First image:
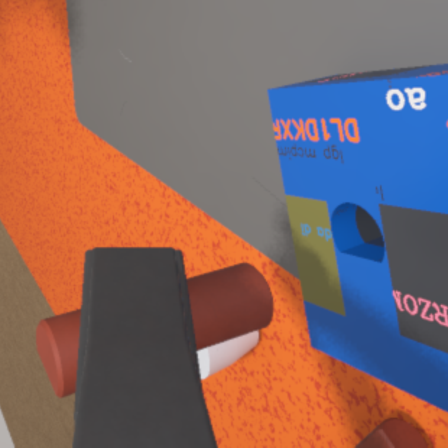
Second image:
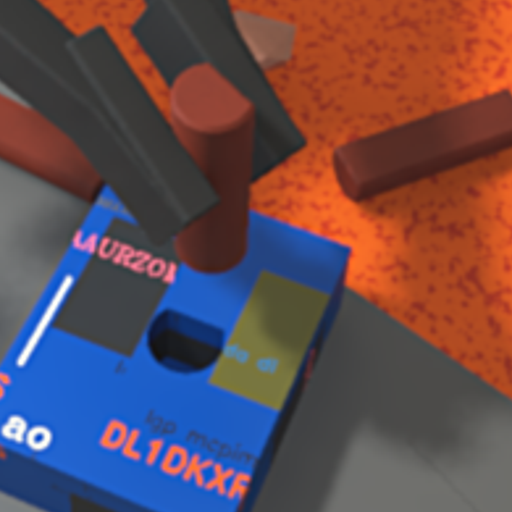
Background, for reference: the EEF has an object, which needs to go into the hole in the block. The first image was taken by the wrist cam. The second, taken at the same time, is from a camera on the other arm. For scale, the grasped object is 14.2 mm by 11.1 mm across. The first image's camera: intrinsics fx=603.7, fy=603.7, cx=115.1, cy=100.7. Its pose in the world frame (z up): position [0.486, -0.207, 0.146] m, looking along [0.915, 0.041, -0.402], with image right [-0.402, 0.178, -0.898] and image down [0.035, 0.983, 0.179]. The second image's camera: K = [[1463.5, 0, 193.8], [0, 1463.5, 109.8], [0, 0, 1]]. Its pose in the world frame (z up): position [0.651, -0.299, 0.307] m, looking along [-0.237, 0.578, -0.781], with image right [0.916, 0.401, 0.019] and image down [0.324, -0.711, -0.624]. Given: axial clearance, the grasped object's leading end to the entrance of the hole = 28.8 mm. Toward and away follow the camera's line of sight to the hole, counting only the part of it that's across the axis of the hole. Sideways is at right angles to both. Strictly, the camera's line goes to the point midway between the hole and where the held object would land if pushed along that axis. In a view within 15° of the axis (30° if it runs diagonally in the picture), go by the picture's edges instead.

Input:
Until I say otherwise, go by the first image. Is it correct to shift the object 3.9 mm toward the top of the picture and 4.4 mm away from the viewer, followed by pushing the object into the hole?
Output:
No. That move goes the wrong way. Swing the object's back end 3° toward the bottom of the picture, pivoting on its tip. Twist it 27° anticlockwise, as seen from its back end. Move the object 3.9 mm toward the top of the picture and 4.4 mm toward the viewer. Then slide it straight in.
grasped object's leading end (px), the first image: (255, 294)
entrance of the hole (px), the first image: (356, 236)
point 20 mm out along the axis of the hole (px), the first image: (289, 260)
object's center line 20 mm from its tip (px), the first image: (176, 318)
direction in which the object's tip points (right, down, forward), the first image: [0.91, -0.13, 0.40]
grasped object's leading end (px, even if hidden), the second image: (211, 243)
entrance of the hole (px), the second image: (186, 338)
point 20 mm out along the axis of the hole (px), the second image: (187, 286)
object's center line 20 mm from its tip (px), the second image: (212, 187)
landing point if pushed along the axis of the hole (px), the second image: (207, 321)
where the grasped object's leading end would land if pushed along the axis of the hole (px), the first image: (352, 256)

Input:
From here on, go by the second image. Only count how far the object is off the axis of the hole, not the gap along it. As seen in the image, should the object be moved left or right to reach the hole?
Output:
Left
